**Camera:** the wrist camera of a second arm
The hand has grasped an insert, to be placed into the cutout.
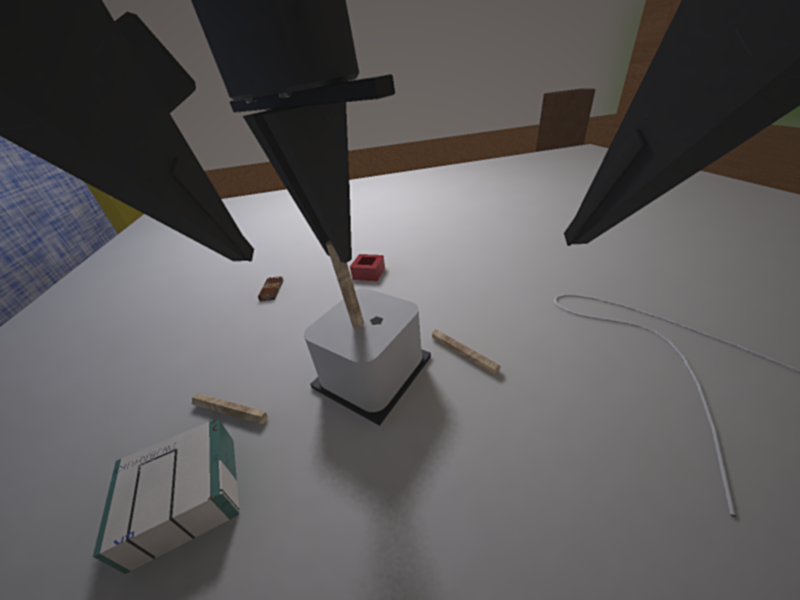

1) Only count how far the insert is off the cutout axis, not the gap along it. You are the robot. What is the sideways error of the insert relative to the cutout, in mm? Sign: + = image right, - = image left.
-13 mm

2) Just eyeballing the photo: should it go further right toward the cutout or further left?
It should go further right.

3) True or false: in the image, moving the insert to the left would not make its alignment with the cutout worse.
False

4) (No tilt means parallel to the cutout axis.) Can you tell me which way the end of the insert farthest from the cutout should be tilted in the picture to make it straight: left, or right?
Right

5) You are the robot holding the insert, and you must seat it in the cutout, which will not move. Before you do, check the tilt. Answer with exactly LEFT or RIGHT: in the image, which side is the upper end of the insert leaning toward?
LEFT

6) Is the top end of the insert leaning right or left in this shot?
Left.
